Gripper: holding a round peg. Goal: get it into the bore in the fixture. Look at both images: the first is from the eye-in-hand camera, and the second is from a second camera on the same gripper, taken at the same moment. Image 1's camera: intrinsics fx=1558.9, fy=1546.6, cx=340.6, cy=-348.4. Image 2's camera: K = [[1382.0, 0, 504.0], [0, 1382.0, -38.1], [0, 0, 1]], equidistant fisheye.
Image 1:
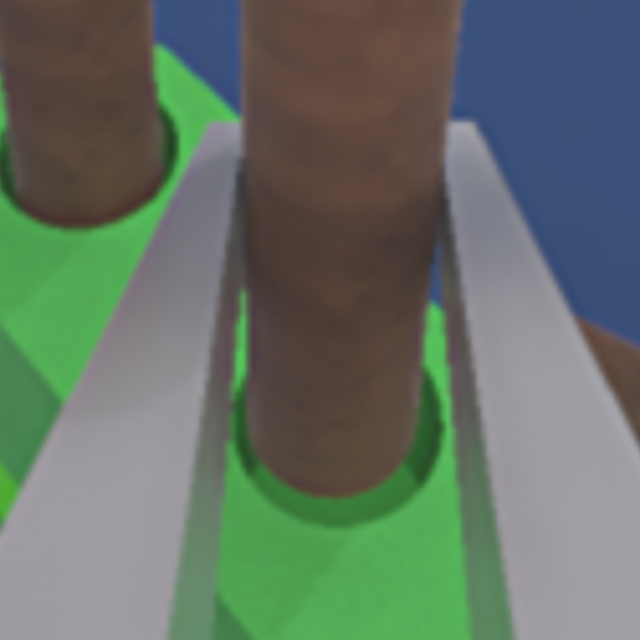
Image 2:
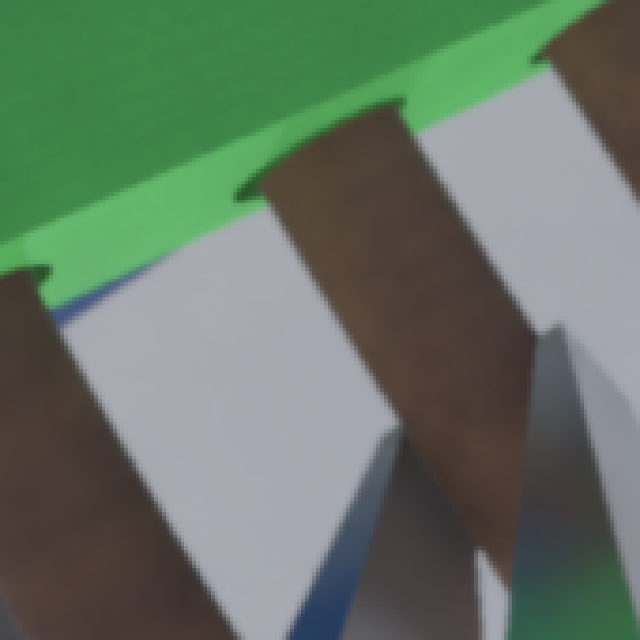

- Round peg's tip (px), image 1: (331, 412)
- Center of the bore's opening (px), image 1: (338, 417)
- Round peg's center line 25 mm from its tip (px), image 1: (337, 274)
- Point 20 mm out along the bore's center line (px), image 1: (343, 310)
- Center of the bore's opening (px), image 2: (320, 150)
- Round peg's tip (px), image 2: (328, 148)
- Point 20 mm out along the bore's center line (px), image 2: (416, 309)
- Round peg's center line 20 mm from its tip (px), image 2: (423, 306)
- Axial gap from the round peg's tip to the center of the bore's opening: 0.2 mm
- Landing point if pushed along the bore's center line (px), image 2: (327, 147)
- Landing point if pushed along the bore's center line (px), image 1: (331, 412)

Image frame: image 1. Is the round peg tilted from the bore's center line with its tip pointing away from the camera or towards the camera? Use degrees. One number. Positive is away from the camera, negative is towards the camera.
0.0
